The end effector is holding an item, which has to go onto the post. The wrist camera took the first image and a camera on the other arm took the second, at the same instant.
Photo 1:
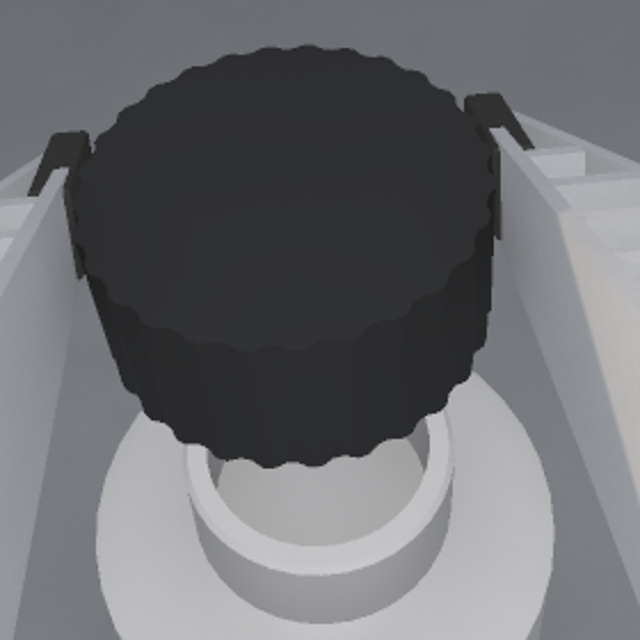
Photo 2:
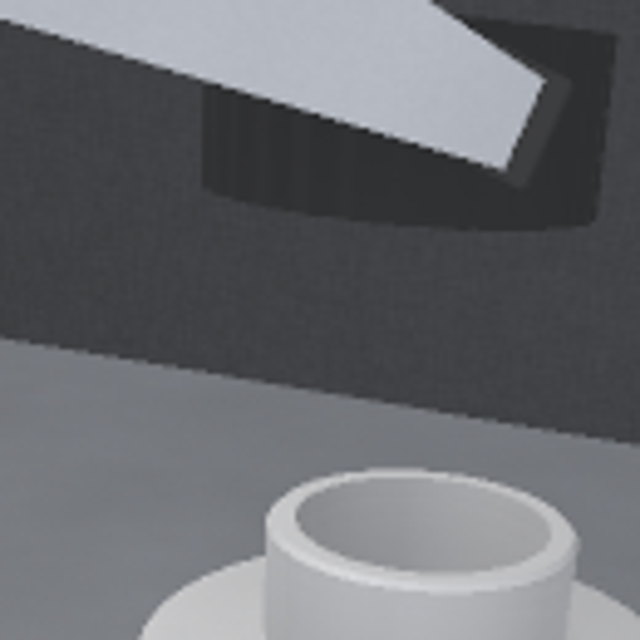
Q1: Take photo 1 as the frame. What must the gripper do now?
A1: Shift the item 1.1 mm right and 6.0 mm farther from the camera. Then push it straight on.
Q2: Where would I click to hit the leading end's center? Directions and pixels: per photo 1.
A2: x=297, y=295
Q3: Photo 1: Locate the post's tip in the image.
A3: x=317, y=439
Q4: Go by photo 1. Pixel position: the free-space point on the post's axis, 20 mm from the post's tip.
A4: x=311, y=363
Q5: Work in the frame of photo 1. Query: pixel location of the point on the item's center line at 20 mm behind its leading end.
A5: x=282, y=187
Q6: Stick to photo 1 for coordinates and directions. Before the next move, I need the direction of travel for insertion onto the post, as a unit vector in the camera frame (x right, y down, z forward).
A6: [0.06, 0.76, 0.64]
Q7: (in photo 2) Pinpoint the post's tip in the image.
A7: x=424, y=521
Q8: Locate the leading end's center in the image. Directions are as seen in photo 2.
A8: x=401, y=199
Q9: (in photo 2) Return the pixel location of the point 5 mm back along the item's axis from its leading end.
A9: x=404, y=158
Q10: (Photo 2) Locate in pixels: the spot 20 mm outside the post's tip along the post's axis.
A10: x=435, y=382
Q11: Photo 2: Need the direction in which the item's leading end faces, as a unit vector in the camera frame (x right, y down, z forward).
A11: [-0.10, 0.92, 0.37]
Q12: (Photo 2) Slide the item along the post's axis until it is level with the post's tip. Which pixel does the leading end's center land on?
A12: x=381, y=515
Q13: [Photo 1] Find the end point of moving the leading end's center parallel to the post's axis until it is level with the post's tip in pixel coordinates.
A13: x=313, y=474
